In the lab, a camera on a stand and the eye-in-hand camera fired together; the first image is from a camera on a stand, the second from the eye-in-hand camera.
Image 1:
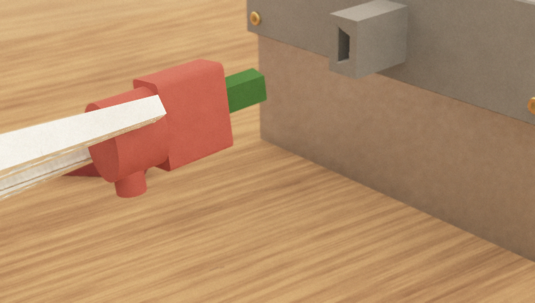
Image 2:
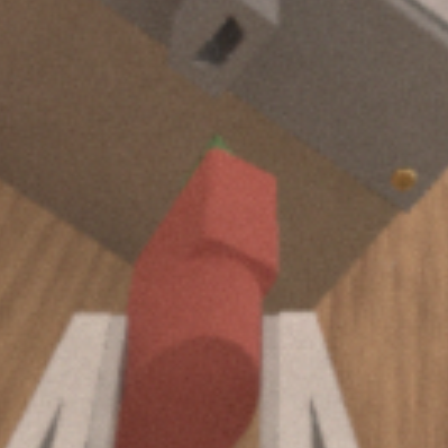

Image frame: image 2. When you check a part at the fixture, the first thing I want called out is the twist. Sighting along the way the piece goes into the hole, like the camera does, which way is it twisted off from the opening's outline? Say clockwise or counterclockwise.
counterclockwise

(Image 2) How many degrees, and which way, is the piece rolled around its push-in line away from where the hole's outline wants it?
7° counterclockwise.

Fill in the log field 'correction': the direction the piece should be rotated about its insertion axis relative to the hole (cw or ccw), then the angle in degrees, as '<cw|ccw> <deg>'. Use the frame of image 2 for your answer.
cw 7

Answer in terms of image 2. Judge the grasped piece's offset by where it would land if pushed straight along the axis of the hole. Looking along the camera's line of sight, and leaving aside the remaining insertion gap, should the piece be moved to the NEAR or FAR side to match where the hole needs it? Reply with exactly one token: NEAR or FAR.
NEAR
